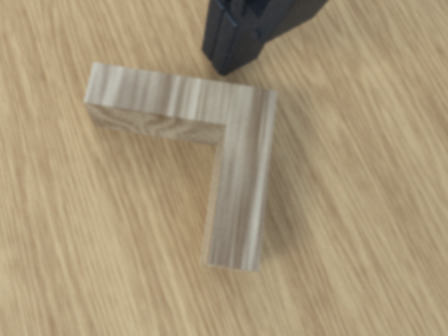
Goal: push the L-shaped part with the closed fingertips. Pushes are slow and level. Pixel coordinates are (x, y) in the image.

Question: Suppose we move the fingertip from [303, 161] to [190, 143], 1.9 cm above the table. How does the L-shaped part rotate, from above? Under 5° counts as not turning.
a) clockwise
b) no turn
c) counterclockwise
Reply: b
